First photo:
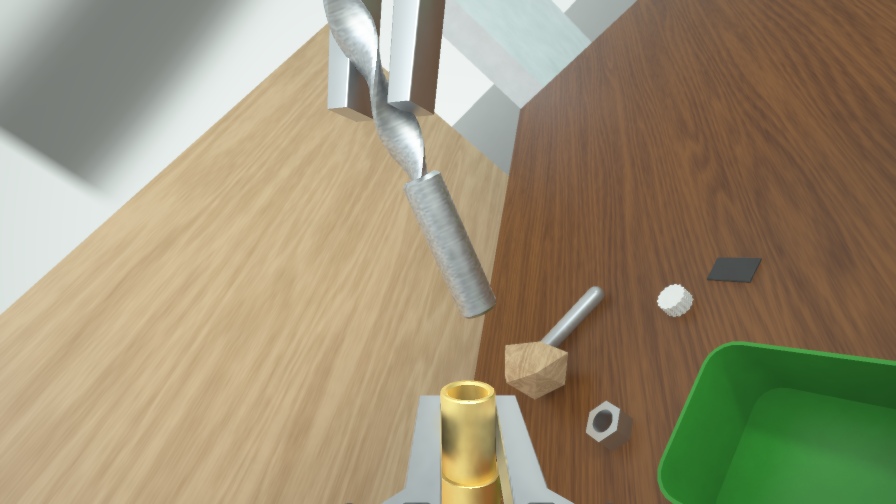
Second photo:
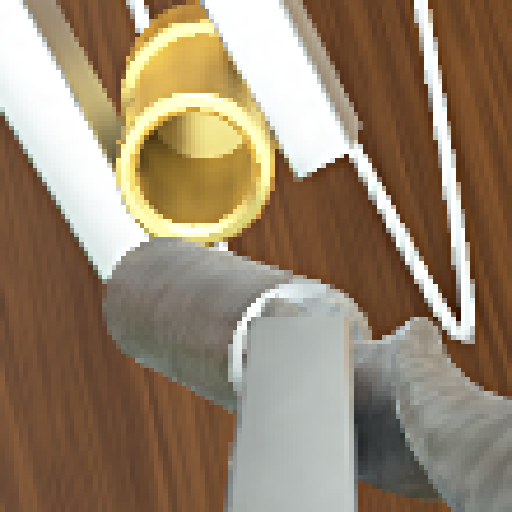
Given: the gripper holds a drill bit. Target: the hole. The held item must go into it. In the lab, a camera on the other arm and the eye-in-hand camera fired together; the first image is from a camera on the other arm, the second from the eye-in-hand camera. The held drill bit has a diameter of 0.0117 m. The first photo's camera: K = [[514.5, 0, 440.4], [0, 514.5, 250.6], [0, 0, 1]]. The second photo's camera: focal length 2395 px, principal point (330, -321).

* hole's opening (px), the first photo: (467, 390)
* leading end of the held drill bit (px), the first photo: (479, 310)
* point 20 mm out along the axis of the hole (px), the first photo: (466, 325)
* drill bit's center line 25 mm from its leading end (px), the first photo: (445, 234)
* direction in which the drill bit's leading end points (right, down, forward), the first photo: [0.40, 0.90, 0.18]
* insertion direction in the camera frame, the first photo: [0.02, 0.99, 0.14]
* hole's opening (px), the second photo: (194, 171)
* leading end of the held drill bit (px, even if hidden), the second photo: (162, 300)
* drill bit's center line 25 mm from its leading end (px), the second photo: (239, 332)
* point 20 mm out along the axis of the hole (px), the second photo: (184, 237)
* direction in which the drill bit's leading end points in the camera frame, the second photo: [-0.32, 0.13, 0.94]
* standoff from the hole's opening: 23.3 mm
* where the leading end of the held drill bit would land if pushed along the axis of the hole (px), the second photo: (175, 217)
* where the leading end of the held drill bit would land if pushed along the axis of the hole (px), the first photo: (480, 385)
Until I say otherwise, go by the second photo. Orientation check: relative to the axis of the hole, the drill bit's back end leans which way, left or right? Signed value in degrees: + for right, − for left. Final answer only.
16
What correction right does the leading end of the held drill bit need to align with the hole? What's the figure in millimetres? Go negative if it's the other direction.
1.2
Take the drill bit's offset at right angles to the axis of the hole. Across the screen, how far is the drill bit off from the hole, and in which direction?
1.2 mm to the left
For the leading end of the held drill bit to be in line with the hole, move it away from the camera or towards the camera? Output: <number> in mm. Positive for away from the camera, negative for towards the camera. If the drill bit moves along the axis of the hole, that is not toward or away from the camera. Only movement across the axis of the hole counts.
-5.1
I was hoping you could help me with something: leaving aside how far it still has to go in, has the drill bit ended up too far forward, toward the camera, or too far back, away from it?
back
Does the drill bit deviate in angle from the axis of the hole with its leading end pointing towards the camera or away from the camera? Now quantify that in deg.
17° away
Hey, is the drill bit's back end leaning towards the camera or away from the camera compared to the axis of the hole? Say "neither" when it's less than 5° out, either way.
towards
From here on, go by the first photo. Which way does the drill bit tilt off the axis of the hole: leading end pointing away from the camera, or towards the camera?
away
